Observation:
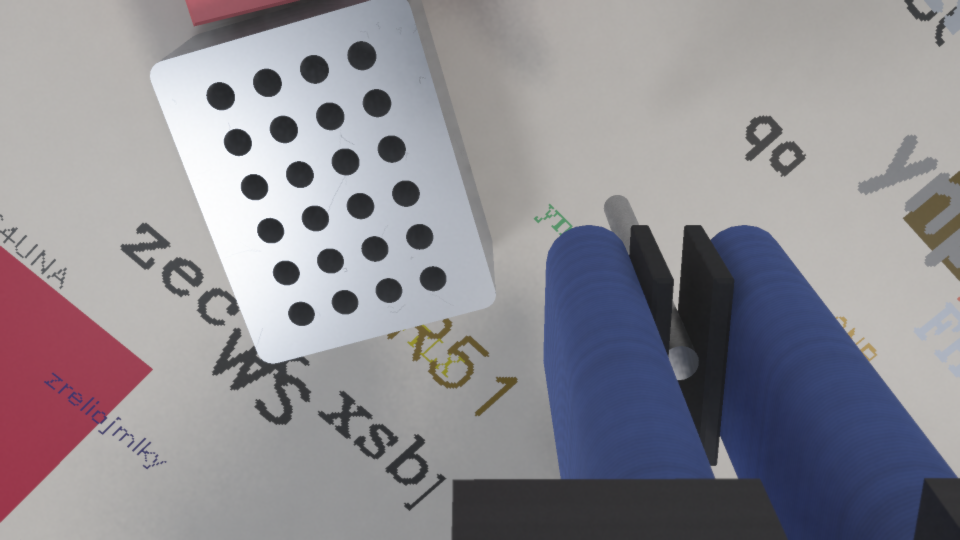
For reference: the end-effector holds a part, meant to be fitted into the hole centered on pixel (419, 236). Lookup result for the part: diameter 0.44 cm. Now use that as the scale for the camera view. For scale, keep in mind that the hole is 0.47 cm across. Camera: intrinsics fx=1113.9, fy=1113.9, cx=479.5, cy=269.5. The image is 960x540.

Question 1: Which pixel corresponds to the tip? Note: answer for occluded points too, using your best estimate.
[616, 207]
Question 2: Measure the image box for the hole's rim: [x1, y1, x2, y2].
[406, 223, 433, 249]
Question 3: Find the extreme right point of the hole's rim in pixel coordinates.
[433, 235]
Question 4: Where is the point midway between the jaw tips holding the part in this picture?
[660, 311]
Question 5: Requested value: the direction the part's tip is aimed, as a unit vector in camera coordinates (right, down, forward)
[-0.01, -0.36, 0.93]
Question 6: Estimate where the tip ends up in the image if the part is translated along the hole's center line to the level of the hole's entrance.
[613, 199]
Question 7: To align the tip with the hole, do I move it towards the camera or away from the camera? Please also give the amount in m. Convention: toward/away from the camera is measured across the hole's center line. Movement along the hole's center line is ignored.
0.0022 m away
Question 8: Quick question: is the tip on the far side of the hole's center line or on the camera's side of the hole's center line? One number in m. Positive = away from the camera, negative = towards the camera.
-0.0022
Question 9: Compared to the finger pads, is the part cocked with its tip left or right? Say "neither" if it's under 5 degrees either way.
neither
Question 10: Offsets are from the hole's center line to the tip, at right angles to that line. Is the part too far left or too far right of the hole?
right
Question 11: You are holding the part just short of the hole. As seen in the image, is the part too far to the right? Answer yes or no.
Yes
